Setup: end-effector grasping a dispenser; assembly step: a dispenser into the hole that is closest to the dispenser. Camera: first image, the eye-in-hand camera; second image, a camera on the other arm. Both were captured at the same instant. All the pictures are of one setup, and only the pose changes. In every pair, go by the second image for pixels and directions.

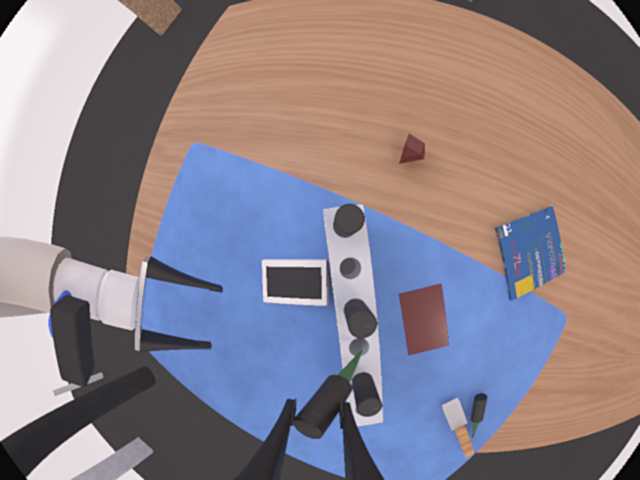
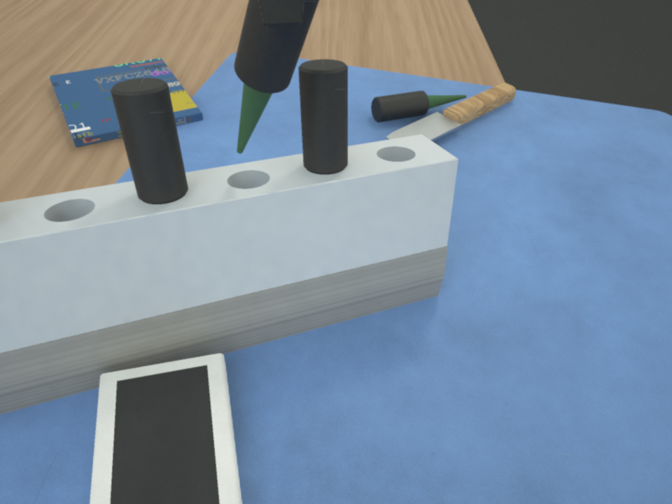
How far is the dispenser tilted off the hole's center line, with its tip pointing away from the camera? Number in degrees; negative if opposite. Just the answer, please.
28.0

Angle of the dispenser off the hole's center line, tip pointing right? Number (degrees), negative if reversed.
-15.6

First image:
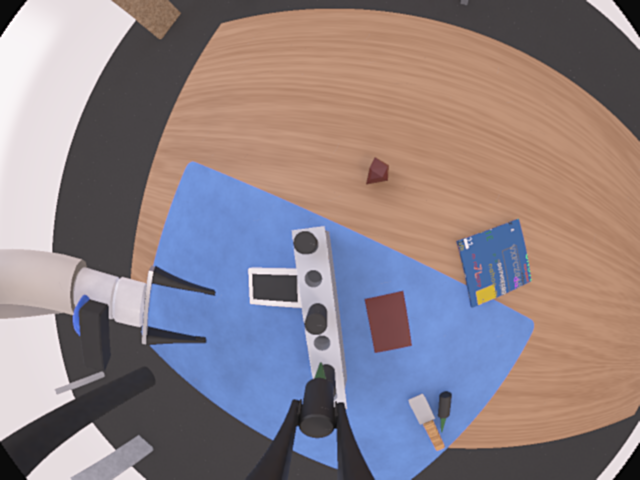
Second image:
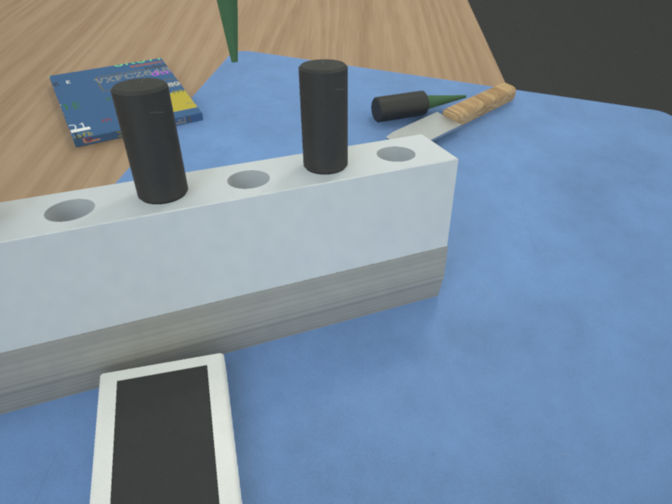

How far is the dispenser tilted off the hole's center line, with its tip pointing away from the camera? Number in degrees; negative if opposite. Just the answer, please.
0.0

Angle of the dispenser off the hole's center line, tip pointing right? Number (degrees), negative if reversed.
0.0

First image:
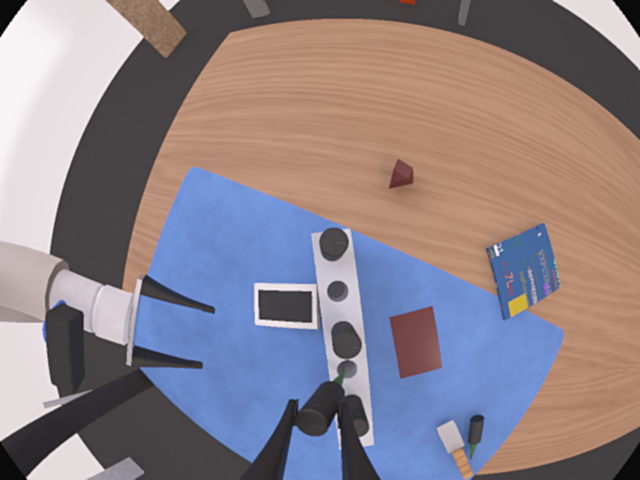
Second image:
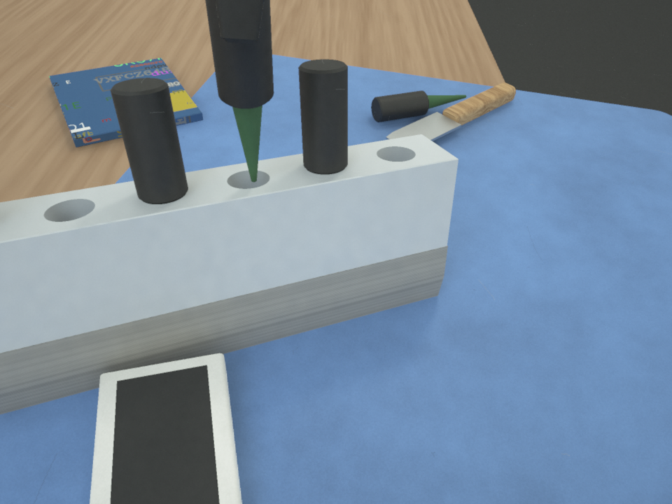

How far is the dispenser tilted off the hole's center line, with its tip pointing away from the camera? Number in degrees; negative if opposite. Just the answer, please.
16.3

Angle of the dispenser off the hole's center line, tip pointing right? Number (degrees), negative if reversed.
-0.9

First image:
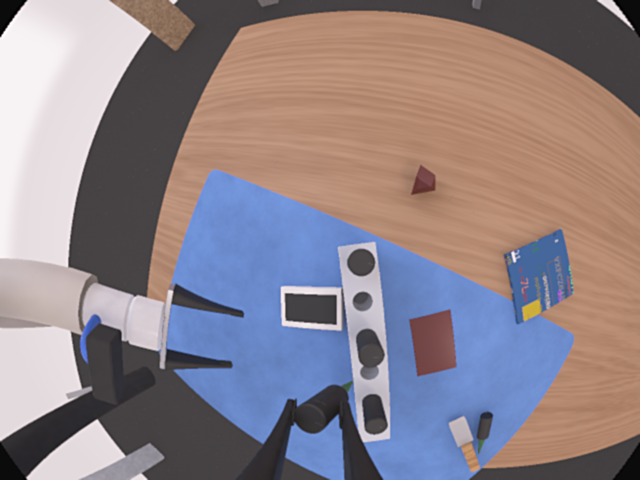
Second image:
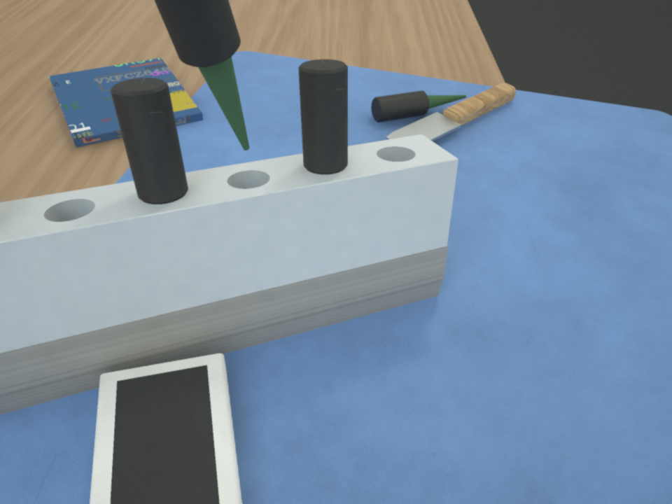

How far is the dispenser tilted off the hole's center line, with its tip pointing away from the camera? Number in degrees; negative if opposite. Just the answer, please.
18.6

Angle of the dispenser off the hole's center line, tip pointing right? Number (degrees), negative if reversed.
10.6

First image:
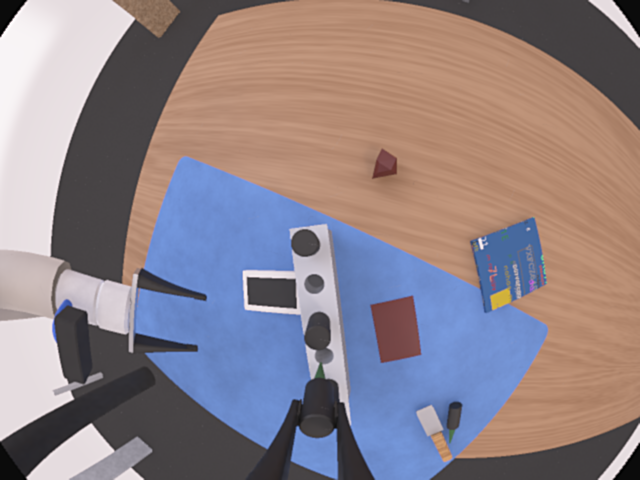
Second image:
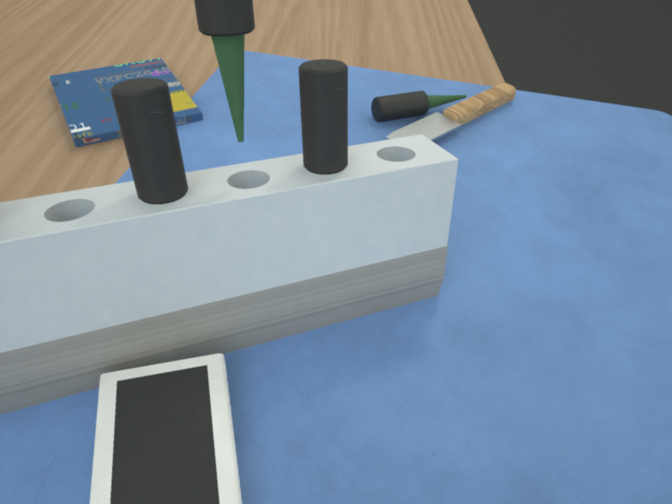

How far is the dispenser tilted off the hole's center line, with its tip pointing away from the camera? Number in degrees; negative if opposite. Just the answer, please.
0.0

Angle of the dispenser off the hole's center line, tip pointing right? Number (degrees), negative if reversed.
0.0
